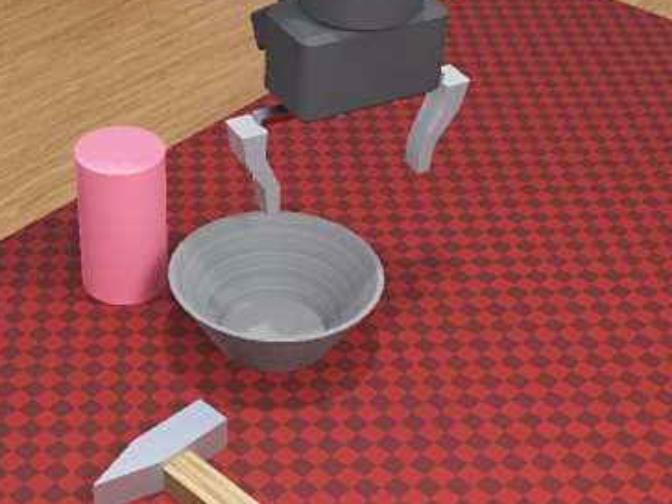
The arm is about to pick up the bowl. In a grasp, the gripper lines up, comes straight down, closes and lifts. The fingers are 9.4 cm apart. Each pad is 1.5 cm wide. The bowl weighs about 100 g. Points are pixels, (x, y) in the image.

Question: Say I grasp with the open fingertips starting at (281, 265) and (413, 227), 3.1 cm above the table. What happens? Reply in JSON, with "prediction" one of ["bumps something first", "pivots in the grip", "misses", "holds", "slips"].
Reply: {"prediction": "pivots in the grip"}
